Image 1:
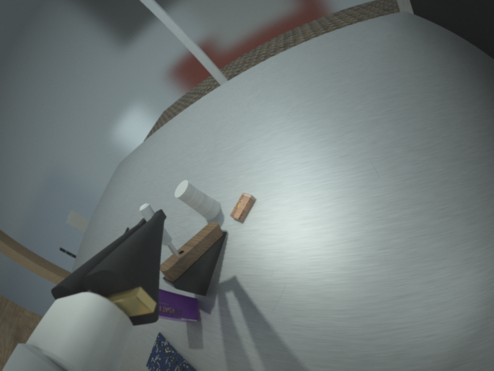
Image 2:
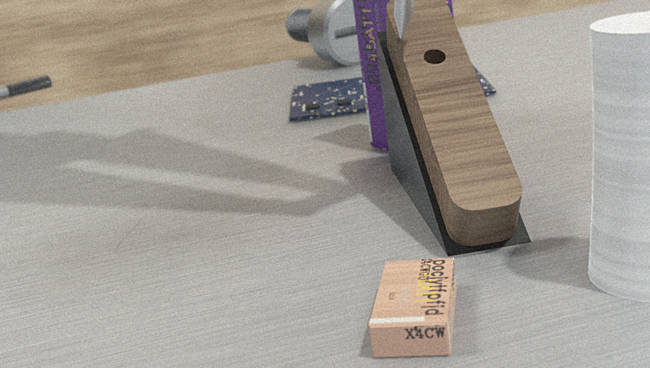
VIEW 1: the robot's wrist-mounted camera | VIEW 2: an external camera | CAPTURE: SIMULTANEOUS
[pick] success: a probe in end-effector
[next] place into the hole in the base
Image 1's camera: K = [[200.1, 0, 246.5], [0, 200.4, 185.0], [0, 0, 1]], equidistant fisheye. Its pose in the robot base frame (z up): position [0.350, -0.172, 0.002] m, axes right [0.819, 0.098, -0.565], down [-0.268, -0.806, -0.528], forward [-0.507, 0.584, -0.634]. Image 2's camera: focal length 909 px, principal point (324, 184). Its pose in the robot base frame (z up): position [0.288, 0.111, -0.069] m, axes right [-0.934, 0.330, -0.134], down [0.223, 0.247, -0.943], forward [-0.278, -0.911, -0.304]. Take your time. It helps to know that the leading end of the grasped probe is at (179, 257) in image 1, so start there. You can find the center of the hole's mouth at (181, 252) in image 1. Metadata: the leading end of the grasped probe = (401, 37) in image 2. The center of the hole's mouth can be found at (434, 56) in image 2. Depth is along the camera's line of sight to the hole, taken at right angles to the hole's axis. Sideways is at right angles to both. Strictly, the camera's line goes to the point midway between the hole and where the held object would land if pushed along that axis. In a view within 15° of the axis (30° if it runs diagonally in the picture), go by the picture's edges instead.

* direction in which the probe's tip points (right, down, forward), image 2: [-0.01, 0.70, 0.71]
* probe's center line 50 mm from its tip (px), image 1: (150, 216)
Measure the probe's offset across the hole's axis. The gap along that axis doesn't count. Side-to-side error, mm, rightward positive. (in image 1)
-5.0 mm
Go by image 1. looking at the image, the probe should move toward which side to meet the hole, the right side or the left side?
the right side
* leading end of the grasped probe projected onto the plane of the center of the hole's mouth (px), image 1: (179, 258)
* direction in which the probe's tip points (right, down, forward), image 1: [0.42, 0.86, 0.30]
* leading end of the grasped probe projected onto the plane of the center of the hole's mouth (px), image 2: (401, 42)
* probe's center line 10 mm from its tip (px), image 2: (403, 8)
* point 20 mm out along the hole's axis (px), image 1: (172, 236)
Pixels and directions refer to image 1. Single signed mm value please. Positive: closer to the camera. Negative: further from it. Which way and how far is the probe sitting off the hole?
10.2
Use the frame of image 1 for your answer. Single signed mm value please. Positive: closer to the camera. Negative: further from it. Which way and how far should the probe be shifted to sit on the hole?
-10.2
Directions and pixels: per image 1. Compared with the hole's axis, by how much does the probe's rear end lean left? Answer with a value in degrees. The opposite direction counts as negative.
5
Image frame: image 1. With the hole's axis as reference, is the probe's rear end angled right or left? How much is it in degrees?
left, 5 deg
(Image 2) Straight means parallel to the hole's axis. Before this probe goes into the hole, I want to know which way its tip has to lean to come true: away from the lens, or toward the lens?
Away from the lens
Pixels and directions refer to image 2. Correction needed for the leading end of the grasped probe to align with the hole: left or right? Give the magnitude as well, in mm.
right, 9.6 mm
